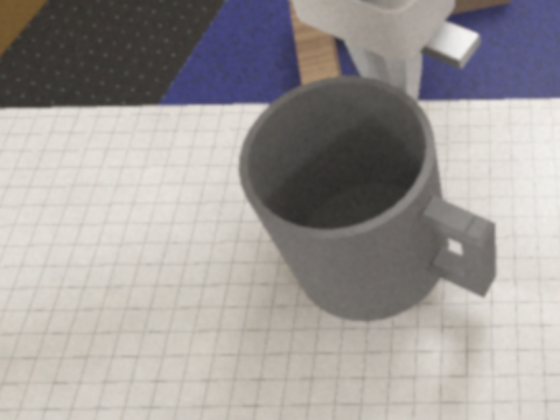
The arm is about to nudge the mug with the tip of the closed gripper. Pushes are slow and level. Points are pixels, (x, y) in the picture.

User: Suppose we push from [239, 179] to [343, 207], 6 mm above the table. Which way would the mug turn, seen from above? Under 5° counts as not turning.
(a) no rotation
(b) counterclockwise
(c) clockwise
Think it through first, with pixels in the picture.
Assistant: In the picture, it goes mostly right.
The center of mass is at [370, 217]. Projected to the push's height, it's at [380, 247].
The push's line passes above the center of mass.
Pushing right, above the center of mass, turns it clockwise.
Answer: c
